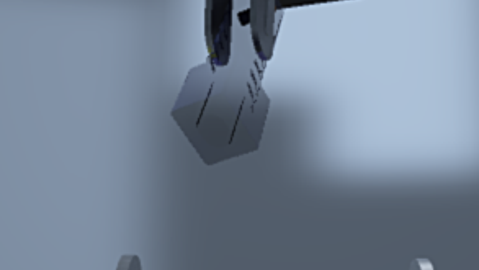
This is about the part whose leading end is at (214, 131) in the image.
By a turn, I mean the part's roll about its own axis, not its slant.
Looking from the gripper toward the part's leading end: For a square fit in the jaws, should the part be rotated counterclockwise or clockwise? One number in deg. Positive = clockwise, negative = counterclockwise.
-15

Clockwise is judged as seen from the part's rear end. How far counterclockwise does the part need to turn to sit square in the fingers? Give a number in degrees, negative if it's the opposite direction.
15
